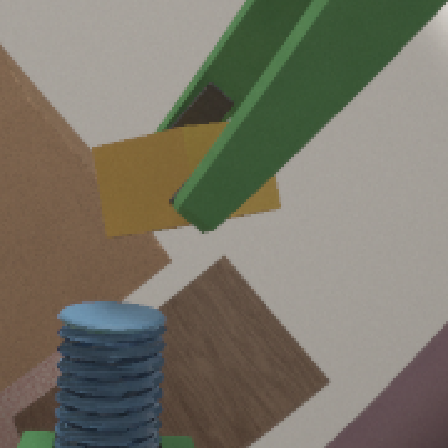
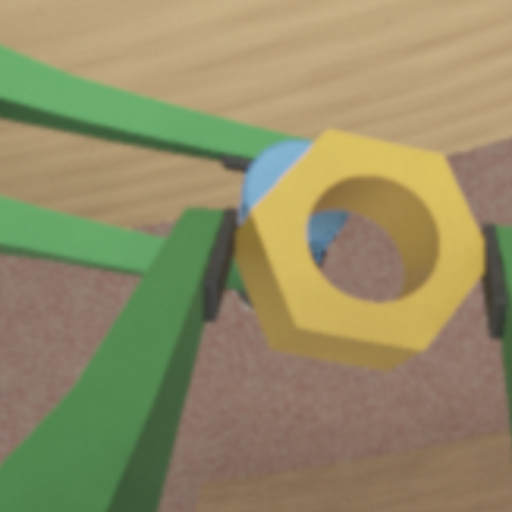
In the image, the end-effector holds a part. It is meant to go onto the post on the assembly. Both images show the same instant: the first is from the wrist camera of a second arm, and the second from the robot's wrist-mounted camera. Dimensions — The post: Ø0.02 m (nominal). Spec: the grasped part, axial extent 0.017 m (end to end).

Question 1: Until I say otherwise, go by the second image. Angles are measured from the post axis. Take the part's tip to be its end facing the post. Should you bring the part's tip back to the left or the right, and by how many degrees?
The right, 10°
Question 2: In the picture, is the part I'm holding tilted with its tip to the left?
Yes
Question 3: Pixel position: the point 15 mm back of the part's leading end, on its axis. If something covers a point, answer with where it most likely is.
(370, 241)
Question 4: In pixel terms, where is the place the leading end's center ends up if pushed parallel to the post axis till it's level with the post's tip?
(333, 277)
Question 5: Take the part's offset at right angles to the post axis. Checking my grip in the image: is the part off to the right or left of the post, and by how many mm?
Right, 6.3 mm
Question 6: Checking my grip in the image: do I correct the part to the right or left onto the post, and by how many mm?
Left, 6.3 mm
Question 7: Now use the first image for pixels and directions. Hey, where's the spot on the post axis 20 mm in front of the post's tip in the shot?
(116, 205)
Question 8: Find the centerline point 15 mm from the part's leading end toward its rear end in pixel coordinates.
(178, 148)
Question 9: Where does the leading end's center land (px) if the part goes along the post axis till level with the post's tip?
(187, 303)
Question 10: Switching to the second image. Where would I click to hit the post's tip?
(298, 191)
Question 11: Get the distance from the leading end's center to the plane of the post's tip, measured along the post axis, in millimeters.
15.5 mm
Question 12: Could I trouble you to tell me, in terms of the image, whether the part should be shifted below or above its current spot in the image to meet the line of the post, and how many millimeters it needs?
Above, 15.5 mm
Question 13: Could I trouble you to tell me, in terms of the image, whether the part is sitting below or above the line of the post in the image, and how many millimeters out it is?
Below, 15.5 mm
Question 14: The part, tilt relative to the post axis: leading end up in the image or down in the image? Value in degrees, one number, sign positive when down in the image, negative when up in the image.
10
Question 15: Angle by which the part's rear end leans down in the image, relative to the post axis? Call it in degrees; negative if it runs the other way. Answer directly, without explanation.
-10
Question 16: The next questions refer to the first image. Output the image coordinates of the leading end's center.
(191, 225)
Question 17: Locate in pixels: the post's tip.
(112, 312)
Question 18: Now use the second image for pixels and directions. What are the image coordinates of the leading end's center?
(342, 268)
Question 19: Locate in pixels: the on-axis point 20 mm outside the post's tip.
(306, 169)
